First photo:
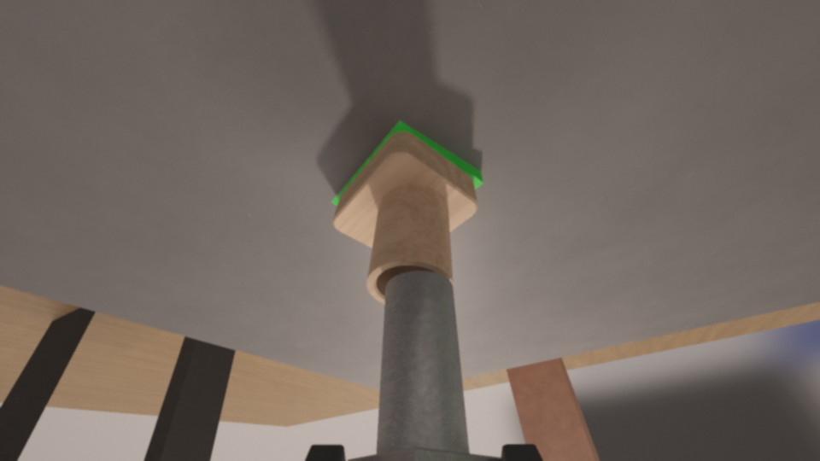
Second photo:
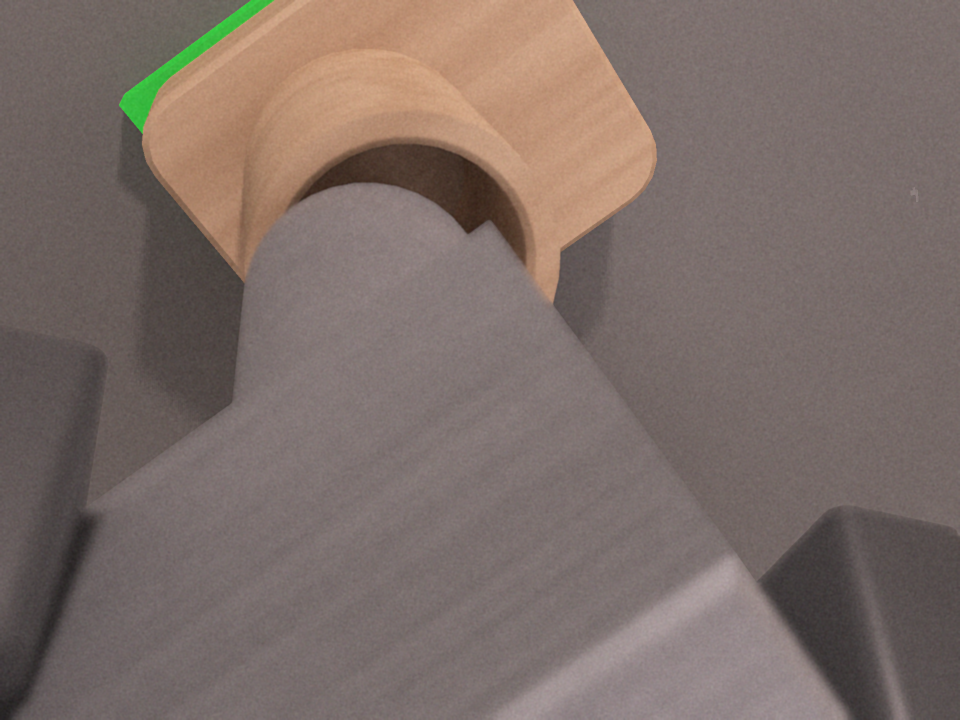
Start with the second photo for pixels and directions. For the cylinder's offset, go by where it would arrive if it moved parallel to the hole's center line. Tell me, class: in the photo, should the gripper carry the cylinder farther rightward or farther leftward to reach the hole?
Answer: It should carry it farther rightward.
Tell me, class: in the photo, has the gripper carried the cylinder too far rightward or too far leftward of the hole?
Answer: It has carried it too far leftward.
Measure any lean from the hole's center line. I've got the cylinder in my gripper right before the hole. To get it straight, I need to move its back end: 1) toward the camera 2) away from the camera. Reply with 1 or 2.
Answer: 2
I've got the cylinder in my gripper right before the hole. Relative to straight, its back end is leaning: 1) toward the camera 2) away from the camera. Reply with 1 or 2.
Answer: 1
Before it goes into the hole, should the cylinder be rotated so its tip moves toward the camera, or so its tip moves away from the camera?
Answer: It should be rotated so its tip moves toward the camera.
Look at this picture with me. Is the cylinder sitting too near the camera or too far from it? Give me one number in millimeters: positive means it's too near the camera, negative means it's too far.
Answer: -1.0 mm
